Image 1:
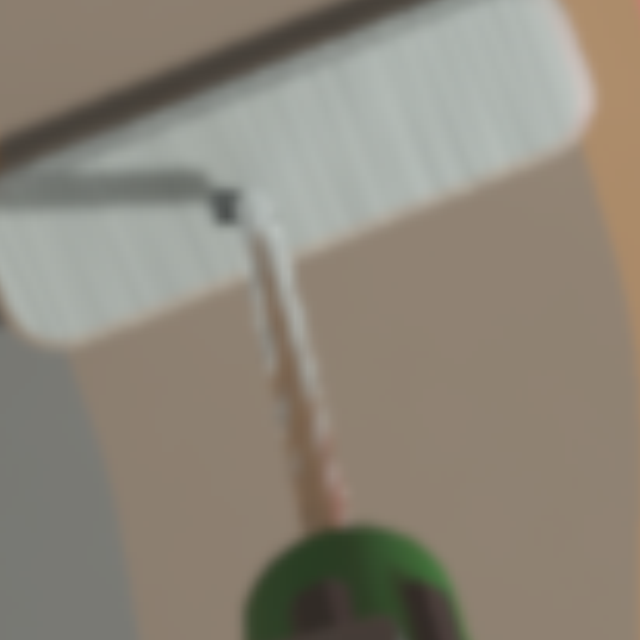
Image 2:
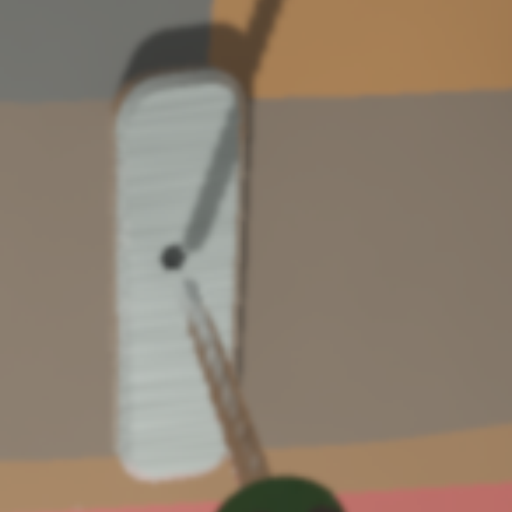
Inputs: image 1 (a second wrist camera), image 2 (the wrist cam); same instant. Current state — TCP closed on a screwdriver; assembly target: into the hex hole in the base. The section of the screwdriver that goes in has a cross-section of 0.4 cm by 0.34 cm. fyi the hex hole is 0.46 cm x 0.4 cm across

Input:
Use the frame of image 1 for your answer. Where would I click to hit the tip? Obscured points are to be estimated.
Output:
(253, 206)
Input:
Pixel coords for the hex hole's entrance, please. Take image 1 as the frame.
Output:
(226, 206)
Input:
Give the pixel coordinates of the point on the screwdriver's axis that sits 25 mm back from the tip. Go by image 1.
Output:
(279, 316)
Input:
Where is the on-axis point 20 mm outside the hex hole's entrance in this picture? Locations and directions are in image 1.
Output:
(219, 271)
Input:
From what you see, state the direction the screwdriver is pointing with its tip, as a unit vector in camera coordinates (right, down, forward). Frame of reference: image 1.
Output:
[-0.14, -0.34, 0.93]
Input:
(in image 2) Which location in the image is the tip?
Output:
(186, 288)
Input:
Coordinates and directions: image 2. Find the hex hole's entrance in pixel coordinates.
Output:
(173, 257)
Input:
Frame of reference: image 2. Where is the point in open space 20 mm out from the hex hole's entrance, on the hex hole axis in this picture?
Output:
(209, 294)
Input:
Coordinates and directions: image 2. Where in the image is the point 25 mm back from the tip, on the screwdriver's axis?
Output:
(210, 355)
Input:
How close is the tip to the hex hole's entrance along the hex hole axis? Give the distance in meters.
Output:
0.0058 m
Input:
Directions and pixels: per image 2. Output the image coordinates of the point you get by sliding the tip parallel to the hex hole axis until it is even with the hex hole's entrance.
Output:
(177, 278)
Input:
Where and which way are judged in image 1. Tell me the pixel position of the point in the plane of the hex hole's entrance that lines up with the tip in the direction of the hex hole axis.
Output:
(255, 189)
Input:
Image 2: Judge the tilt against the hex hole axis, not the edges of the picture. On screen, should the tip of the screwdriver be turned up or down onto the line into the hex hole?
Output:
down
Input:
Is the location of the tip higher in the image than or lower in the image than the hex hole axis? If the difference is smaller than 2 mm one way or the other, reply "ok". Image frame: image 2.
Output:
Lower
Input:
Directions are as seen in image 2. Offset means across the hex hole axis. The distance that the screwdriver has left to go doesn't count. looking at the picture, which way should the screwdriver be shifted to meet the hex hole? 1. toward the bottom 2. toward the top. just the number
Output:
2
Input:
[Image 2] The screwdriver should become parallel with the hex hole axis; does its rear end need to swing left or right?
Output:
Right
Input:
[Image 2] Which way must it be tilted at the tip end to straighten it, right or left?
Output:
left
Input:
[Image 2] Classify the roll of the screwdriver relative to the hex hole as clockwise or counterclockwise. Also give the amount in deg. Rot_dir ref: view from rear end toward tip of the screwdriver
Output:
Hard to tell from this view: probably between 25 degrees clockwise and 8 degrees counterclockwise. A closer look or another angle would help.
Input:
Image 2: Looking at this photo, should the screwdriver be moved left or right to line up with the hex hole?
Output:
It should be moved left.
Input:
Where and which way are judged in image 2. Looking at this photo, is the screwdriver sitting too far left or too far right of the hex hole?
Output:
It's sitting too far right.
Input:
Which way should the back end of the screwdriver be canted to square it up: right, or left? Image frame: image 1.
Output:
It should be canted left.
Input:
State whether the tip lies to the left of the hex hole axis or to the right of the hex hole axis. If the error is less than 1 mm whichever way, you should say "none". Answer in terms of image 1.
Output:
Right
